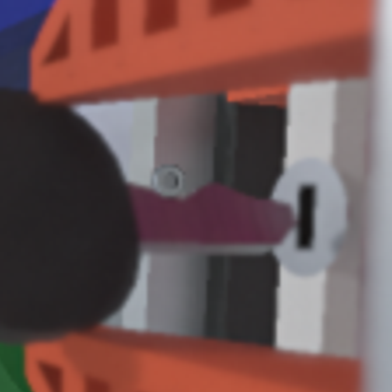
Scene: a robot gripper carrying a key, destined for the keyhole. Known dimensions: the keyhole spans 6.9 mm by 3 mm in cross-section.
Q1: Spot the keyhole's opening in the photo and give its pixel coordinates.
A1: [306, 217]
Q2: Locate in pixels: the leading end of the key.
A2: [285, 218]
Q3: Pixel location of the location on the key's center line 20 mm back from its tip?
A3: [128, 215]
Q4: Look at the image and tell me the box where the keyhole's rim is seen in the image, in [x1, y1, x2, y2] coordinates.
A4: [295, 184, 317, 250]
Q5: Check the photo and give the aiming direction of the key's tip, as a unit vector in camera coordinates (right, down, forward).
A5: [0.85, 0.00, 0.52]
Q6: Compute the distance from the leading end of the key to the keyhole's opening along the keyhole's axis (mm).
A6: 4.3
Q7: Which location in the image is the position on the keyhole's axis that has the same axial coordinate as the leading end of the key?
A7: [271, 215]
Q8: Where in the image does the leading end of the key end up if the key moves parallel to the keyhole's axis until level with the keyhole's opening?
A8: [320, 220]
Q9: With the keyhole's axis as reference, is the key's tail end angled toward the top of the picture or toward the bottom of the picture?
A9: Down
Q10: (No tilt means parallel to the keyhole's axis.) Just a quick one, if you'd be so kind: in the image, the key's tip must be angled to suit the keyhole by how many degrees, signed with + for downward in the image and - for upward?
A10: +2°
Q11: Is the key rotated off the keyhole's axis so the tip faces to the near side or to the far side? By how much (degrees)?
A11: 10° to the far side
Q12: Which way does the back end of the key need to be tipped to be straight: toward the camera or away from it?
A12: The back end needs to be tipped away from the camera.
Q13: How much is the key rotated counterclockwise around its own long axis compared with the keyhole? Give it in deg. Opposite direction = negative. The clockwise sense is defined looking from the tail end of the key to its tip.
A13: 22
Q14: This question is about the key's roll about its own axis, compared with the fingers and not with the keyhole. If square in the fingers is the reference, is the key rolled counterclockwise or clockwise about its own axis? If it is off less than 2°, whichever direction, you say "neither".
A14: Counterclockwise
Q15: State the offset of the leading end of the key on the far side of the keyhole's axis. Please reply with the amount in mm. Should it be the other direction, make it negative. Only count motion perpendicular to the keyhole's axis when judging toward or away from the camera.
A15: -2.3
